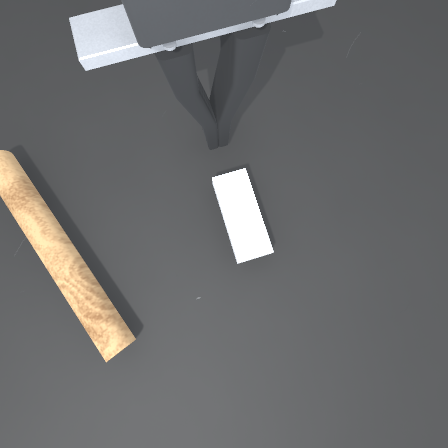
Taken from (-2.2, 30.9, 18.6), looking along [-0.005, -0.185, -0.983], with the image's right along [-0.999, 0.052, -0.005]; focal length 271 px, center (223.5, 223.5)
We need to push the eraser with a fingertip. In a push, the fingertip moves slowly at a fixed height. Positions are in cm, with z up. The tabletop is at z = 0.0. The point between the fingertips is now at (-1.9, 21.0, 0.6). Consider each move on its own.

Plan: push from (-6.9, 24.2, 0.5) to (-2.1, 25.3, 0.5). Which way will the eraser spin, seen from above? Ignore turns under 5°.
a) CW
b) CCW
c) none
b

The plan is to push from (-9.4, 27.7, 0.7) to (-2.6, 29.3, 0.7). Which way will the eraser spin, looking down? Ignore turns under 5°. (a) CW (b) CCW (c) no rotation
a

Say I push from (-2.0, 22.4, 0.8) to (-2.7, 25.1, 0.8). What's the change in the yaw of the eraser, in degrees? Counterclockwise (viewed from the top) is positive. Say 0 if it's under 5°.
0

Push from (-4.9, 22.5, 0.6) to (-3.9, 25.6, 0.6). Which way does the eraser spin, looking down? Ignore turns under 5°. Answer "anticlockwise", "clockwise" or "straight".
anticlockwise

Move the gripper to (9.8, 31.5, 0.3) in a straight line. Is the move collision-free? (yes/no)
no

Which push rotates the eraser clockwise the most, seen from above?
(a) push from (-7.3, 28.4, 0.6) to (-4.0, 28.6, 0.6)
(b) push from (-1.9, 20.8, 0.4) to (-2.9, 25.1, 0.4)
(a)
